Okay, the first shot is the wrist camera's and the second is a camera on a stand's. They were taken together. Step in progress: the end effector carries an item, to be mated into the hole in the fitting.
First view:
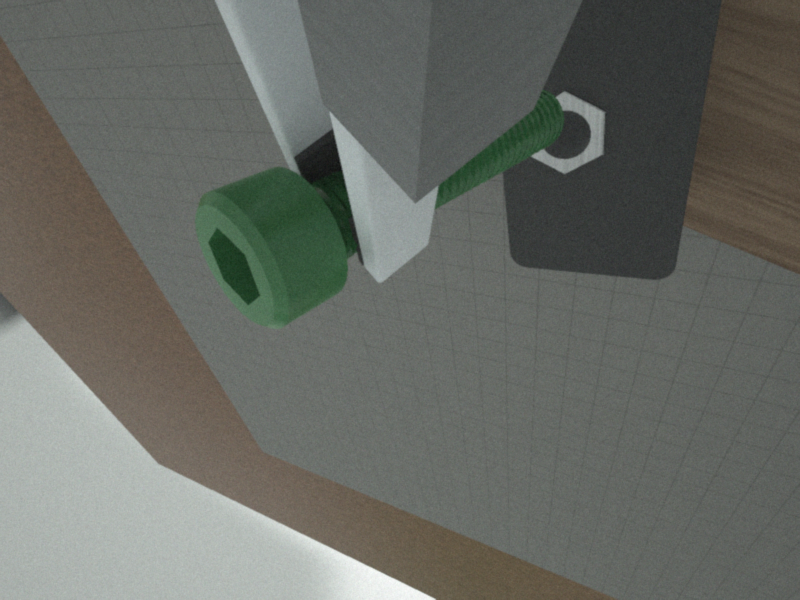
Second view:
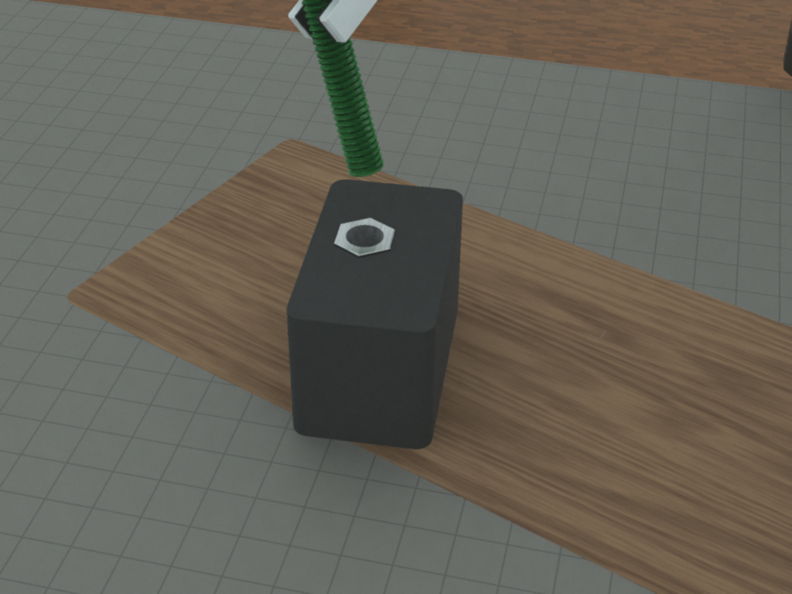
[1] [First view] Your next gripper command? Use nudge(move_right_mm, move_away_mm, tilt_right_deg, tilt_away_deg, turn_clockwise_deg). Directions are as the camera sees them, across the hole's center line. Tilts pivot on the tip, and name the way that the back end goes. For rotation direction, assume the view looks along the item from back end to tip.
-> nudge(11.5, 15.0, 17, -1, 0)
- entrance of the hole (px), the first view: [564, 135]
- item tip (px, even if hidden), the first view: [538, 118]
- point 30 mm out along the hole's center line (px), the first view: [546, 169]
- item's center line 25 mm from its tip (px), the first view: [497, 138]
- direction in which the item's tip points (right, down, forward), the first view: [0.68, -0.47, 0.56]
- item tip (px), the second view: [366, 169]
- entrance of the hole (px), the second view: [364, 235]
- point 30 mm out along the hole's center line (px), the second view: [364, 188]
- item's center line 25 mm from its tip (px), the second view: [354, 126]
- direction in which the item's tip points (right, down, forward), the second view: [0.23, 0.86, 0.46]
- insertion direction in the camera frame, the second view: [-0.01, 0.78, 0.62]
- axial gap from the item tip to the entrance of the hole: 2.94 cm
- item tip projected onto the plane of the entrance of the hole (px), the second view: [366, 215]
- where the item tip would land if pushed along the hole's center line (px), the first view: [558, 88]
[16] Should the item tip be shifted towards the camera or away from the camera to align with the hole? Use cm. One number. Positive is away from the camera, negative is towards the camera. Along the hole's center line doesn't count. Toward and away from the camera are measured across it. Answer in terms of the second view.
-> -1.89
